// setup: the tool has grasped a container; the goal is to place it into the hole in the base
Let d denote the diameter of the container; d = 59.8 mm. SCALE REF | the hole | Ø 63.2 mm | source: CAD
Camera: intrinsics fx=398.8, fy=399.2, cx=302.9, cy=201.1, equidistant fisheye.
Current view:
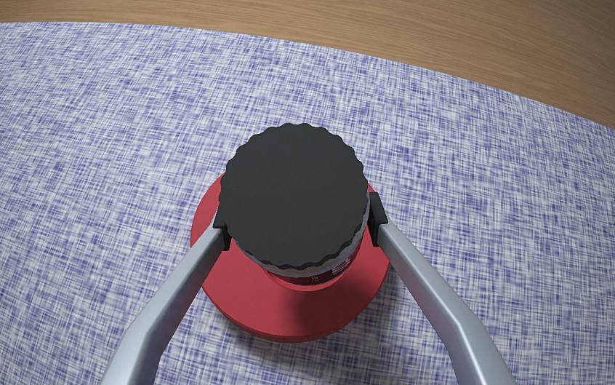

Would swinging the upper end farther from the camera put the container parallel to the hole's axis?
yes
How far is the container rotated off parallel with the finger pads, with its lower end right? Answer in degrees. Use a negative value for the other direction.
5.4
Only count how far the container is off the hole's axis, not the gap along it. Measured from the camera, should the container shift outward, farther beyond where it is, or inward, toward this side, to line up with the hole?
Outward
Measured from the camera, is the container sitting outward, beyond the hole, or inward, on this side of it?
Inward
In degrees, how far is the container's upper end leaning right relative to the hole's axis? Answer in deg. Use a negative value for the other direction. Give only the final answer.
-6.2
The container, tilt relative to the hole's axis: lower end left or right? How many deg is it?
6.2° right
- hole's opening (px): [306, 244]
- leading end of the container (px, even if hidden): [308, 232]
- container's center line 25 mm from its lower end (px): [304, 222]
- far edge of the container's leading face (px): [313, 184]
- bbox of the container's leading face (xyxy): [259, 184, 358, 282]
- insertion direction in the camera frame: [-0.04, 0.44, 0.90]
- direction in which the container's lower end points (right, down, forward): [0.09, 0.28, 0.95]
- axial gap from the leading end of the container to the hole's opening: 43 mm
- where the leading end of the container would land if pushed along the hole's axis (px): [304, 256]
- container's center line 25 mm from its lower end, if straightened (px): [310, 213]
